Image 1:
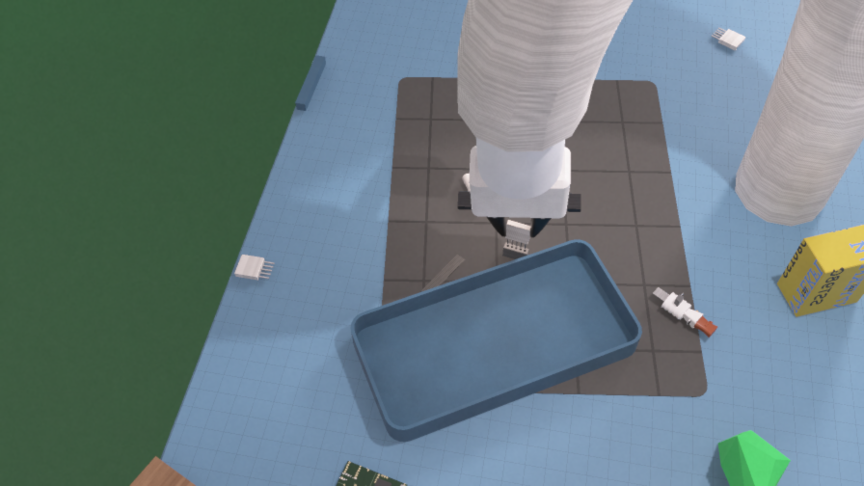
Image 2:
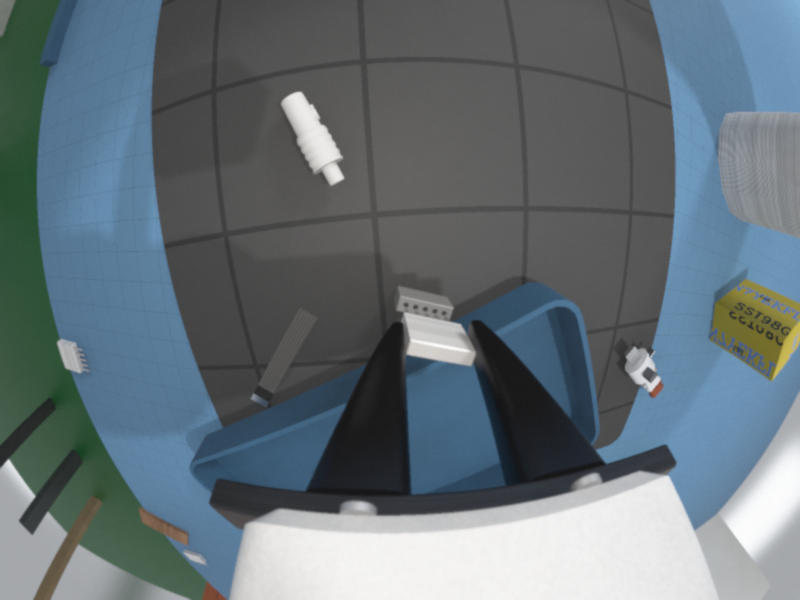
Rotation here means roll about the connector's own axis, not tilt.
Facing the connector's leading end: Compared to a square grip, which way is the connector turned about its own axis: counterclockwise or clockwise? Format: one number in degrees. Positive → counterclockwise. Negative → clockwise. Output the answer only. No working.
16
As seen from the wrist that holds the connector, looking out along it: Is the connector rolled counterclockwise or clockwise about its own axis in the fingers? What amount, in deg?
16° clockwise
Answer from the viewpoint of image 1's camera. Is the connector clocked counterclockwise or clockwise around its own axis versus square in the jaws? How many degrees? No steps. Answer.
16° clockwise
